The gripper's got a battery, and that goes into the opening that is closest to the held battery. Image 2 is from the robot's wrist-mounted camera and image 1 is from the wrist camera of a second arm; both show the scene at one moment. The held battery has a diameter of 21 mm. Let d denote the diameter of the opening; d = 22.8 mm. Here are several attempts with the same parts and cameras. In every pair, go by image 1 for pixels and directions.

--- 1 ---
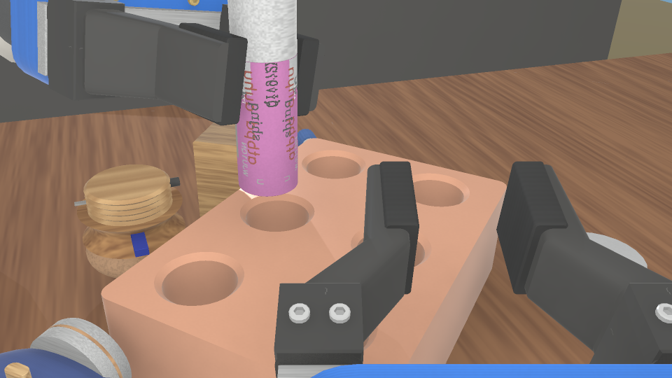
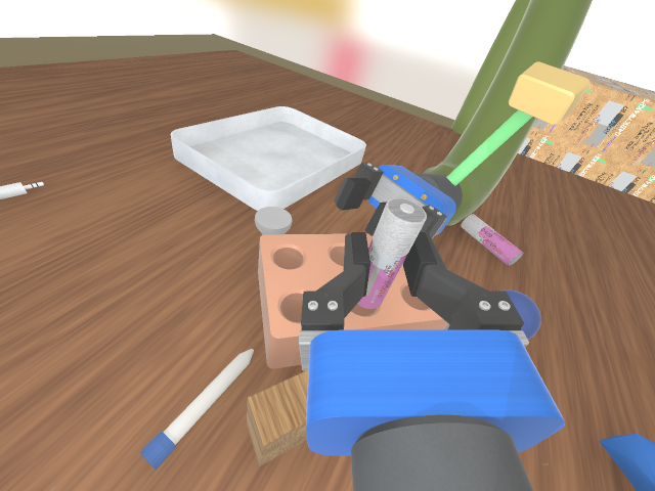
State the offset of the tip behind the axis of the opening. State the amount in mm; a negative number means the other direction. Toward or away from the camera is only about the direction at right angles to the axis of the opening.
+3.1

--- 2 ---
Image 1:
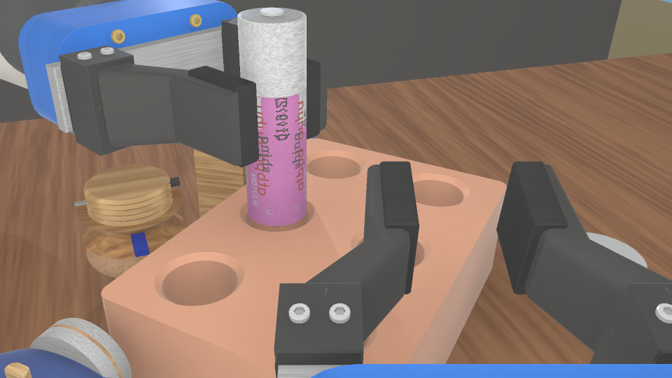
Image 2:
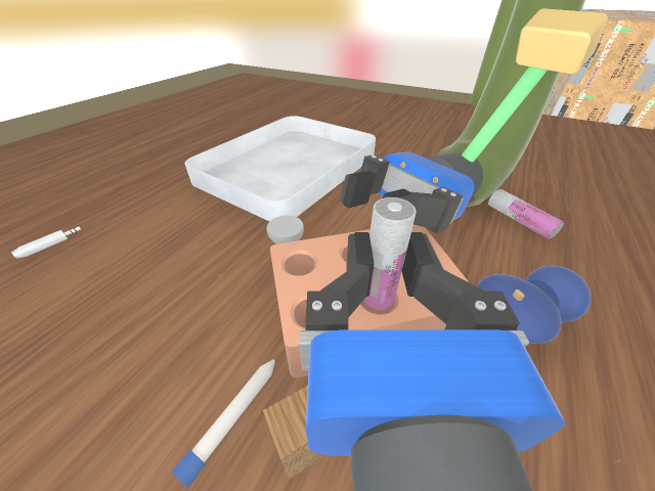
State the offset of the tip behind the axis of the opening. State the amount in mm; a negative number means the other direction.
-0.3

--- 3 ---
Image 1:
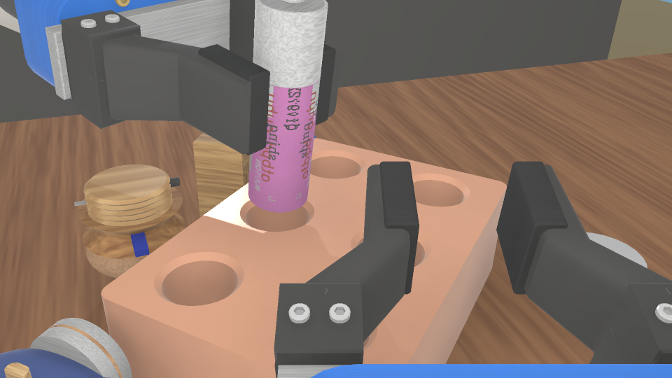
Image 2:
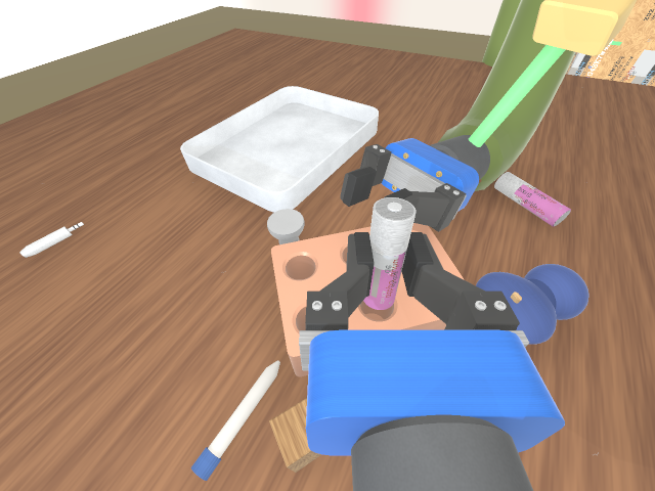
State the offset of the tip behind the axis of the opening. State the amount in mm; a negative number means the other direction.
-0.4

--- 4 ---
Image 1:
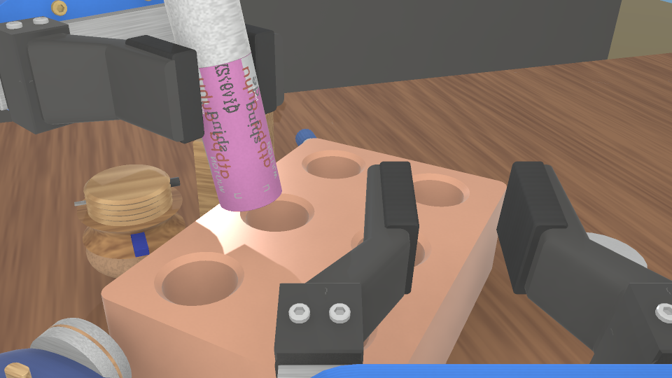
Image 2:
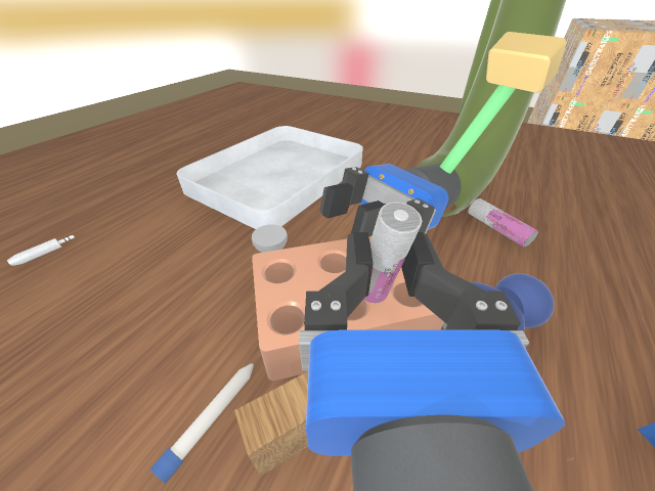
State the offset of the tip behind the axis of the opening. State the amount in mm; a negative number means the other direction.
-11.5

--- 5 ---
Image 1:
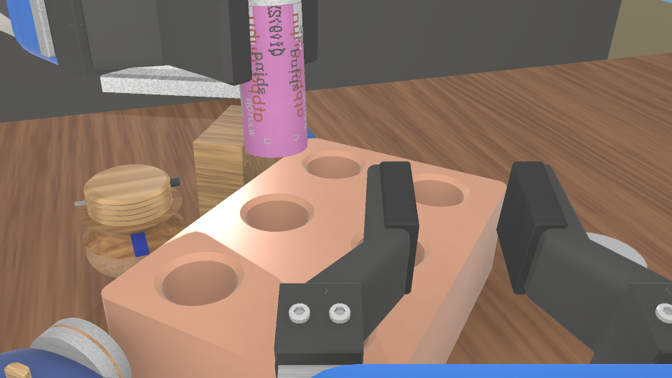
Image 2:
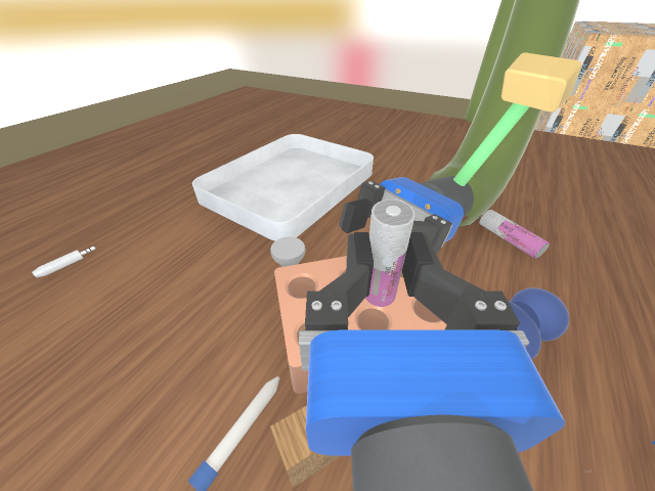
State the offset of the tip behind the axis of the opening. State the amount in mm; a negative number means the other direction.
-2.6

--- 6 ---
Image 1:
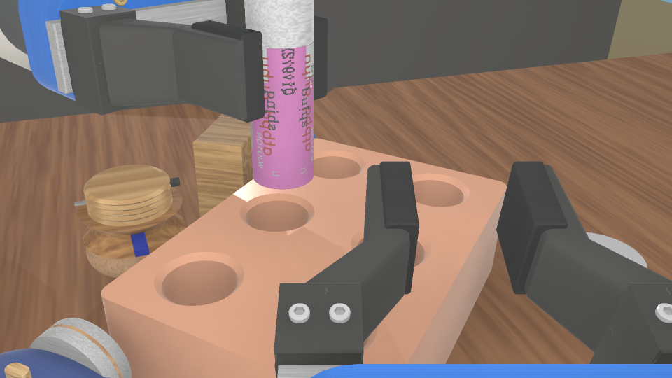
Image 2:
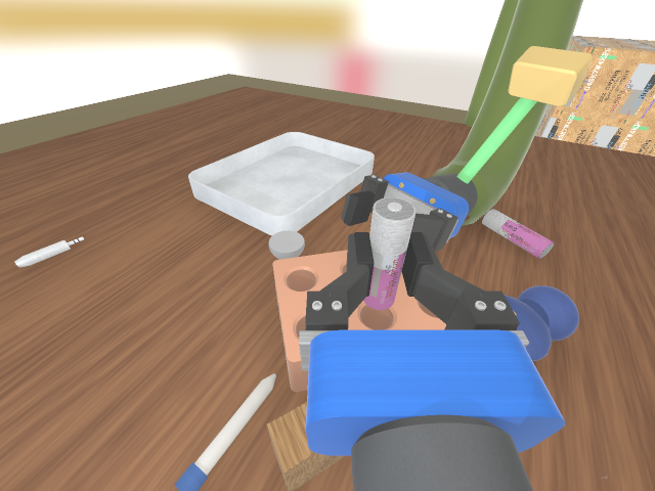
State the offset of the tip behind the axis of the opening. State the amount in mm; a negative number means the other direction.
-1.2
